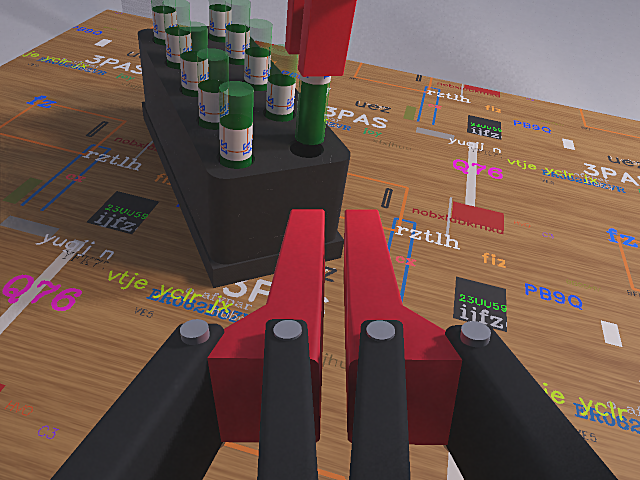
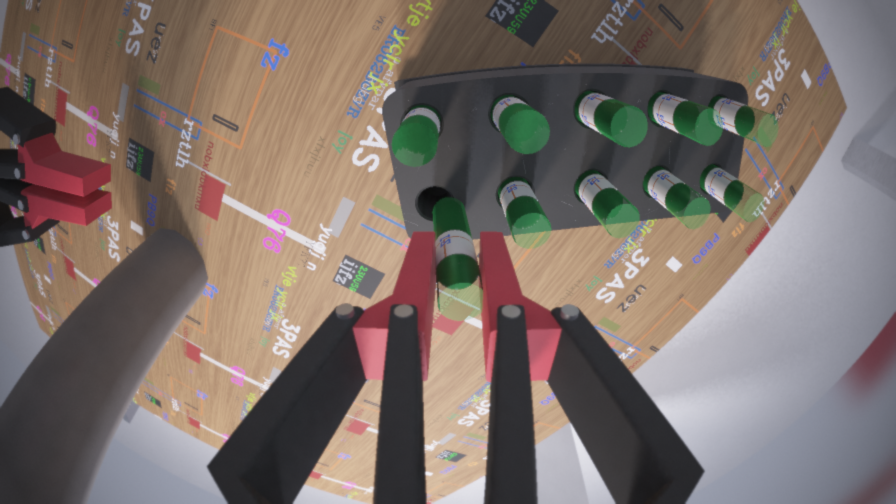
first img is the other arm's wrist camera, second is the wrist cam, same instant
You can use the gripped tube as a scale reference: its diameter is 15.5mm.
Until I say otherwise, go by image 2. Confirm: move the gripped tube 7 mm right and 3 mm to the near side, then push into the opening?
Not yet. That move goes the wrong way. Swing the gripped tube's back end 3° left, pivoting on its tip. Shift the gripped tube 7 mm left and 3 mm to the near side. Then slide it straight in.
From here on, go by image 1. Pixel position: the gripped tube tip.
(309, 139)
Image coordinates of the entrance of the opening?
(305, 148)
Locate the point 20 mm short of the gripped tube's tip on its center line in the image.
(312, 104)
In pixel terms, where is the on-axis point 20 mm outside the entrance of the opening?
(309, 113)
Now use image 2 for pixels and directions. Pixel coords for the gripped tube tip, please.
(448, 211)
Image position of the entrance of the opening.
(434, 203)
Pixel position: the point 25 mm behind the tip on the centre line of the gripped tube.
(452, 237)
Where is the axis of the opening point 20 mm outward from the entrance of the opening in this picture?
(433, 222)
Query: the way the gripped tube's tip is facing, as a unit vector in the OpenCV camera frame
[-0.06, -0.52, 0.85]
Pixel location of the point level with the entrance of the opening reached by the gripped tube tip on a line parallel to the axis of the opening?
(448, 210)
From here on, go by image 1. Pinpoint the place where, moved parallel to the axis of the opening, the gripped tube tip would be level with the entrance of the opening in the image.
(309, 141)
